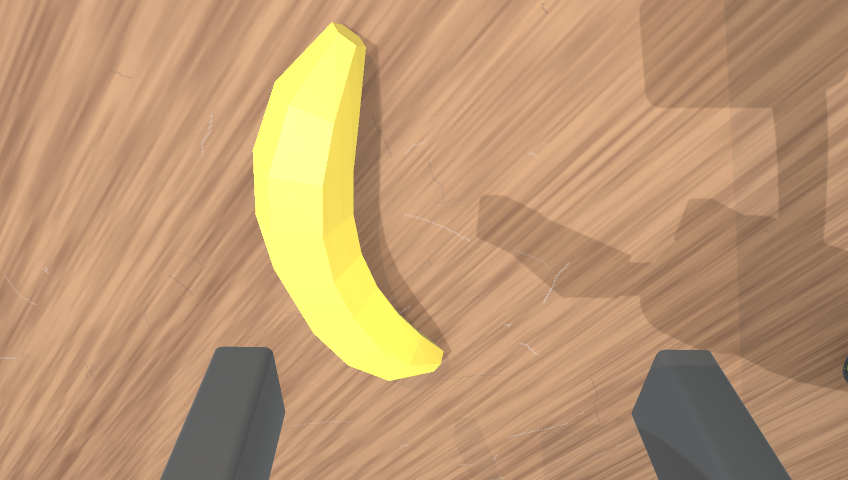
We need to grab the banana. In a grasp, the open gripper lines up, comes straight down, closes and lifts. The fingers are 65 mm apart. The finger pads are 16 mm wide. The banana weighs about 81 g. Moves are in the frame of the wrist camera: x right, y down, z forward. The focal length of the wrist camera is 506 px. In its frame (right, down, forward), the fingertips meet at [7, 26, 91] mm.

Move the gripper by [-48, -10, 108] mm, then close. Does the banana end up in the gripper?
Yes.

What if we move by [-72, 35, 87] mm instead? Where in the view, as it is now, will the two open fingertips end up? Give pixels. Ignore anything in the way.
[145, 410] and [332, 411]

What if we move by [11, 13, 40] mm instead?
[367, 389] and [618, 391]

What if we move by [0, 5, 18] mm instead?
[303, 382] and [606, 383]
